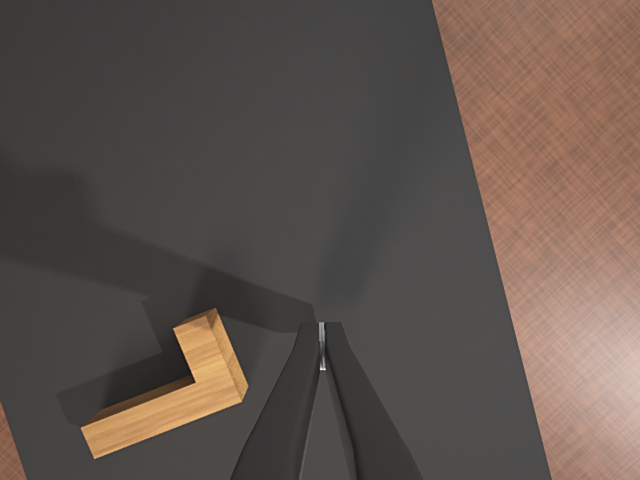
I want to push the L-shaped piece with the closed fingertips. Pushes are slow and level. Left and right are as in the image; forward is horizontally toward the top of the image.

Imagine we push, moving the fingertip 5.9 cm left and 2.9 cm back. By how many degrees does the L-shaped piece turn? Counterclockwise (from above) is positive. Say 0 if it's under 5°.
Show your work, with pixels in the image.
The push goes from (321, 335) to (196, 397).
In the image, it goes mostly left.
The center of mass is at (178, 389).
The push's line passes below the center of mass.
Pushing left, below the center of mass, turns it clockwise.
Answer: -17

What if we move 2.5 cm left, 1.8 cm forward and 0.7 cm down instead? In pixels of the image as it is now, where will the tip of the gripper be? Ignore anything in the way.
(269, 293)

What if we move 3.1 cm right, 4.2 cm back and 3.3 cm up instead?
(404, 475)
